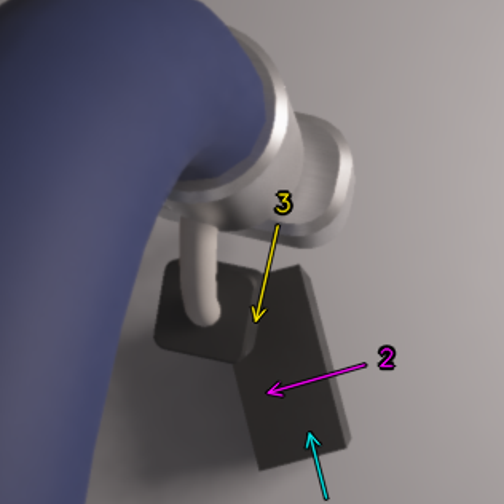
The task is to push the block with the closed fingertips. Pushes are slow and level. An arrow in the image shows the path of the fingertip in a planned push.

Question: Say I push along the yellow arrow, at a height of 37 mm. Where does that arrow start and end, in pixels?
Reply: From (277, 225) to (256, 320)

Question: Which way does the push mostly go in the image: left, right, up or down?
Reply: down

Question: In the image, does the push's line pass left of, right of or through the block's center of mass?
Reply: Left of it

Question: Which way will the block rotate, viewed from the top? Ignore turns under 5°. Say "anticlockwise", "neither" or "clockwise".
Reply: anticlockwise
